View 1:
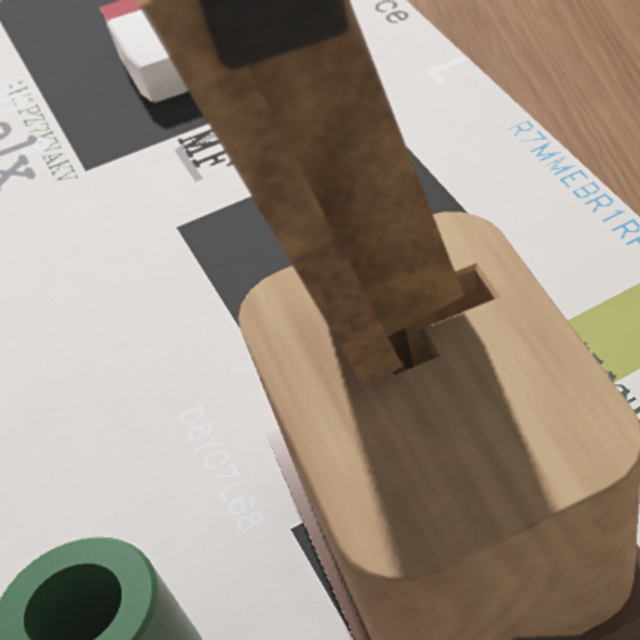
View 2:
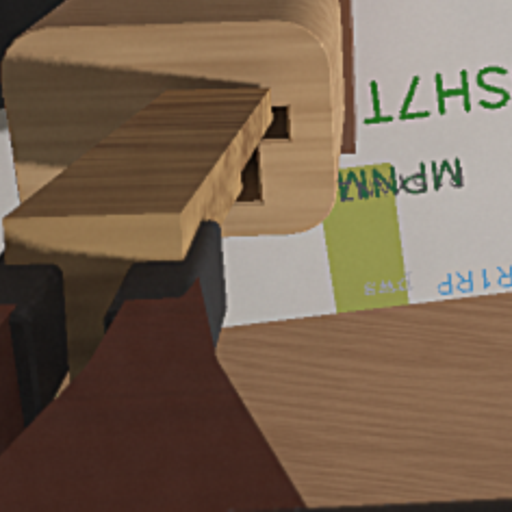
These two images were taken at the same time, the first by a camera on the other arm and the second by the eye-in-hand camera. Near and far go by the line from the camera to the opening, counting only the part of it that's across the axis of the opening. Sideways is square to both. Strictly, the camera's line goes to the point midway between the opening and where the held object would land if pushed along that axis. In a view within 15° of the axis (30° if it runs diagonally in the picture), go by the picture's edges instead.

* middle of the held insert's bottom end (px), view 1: (397, 310)
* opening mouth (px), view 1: (427, 304)
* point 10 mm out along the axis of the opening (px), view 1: (419, 259)
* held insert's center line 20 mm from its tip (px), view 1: (356, 225)
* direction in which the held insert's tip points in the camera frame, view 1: [0.16, 0.55, 0.82]
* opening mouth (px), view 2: (237, 157)
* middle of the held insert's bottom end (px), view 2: (220, 139)
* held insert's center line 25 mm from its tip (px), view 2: (189, 181)
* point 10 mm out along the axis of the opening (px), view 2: (228, 181)
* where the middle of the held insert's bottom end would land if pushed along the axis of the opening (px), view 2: (224, 131)
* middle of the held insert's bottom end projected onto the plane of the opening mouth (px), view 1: (401, 326)
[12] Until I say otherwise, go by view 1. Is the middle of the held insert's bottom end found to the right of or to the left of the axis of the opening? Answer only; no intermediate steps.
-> left
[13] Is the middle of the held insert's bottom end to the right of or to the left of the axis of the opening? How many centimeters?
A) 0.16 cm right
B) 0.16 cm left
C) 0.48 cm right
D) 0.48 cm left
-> D
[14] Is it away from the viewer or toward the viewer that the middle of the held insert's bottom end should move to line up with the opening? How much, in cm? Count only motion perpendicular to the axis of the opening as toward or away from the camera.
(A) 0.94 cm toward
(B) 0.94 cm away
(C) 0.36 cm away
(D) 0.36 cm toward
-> C
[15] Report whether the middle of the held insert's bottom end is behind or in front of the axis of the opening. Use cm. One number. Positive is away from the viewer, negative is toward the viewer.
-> -0.36
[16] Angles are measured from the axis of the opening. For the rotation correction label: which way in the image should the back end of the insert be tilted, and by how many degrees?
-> Right, 9°
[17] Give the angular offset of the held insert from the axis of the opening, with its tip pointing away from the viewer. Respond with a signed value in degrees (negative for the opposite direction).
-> 4
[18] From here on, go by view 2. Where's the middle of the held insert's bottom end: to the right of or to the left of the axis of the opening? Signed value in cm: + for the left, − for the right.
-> 0.42
